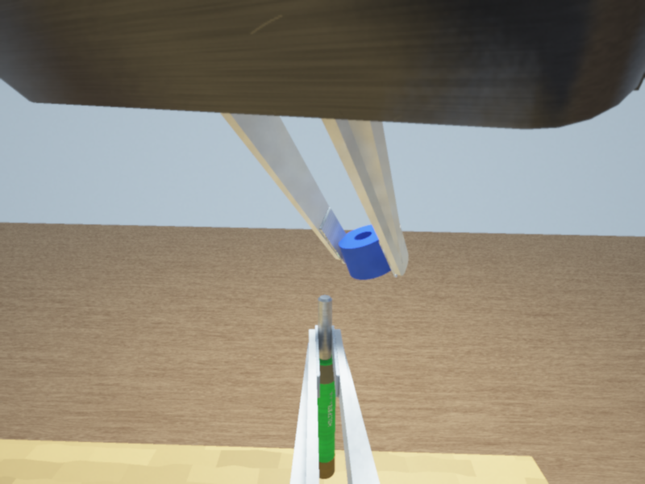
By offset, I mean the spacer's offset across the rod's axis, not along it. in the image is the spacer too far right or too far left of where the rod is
too far right

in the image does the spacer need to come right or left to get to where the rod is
left

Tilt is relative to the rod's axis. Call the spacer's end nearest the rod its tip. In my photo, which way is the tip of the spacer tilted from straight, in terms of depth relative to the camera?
Away from the camera

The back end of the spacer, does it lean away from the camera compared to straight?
No

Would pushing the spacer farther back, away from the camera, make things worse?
Yes

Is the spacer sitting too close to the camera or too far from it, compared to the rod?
Too far

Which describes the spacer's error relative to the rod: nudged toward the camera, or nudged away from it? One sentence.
It's nudged away from the camera.

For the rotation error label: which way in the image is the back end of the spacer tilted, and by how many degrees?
Left, 20°

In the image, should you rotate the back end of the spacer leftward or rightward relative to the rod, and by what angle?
Rightward, 20°

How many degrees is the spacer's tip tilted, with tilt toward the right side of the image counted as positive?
20°
